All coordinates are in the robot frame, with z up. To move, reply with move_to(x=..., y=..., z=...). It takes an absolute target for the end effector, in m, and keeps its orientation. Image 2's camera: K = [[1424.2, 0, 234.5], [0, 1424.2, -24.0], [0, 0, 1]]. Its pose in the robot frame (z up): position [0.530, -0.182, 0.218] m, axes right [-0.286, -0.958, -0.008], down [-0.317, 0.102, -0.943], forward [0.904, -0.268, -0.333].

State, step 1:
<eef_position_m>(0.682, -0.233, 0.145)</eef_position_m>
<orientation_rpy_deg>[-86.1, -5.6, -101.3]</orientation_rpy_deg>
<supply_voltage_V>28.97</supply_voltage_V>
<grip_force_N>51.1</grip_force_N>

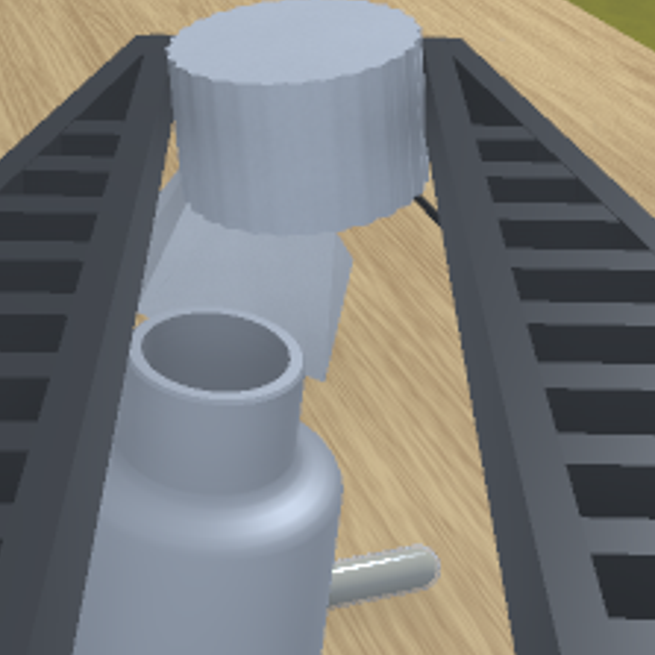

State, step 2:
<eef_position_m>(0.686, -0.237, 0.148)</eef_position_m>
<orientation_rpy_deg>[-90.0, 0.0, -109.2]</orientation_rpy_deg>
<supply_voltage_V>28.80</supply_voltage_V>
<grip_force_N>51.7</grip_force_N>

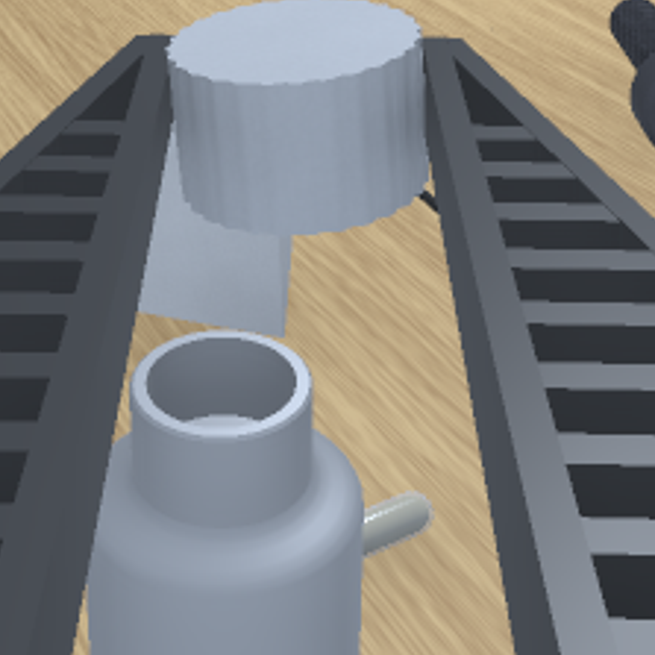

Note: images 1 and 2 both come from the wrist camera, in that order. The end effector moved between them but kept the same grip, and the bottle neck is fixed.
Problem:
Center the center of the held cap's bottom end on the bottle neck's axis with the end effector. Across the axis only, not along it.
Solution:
move_to(x=0.702, y=-0.230, z=0.148)
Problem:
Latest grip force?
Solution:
51.7 N
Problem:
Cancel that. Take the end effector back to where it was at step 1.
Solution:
move_to(x=0.682, y=-0.233, z=0.145)
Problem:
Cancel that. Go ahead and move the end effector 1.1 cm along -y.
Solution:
move_to(x=0.686, y=-0.248, z=0.148)
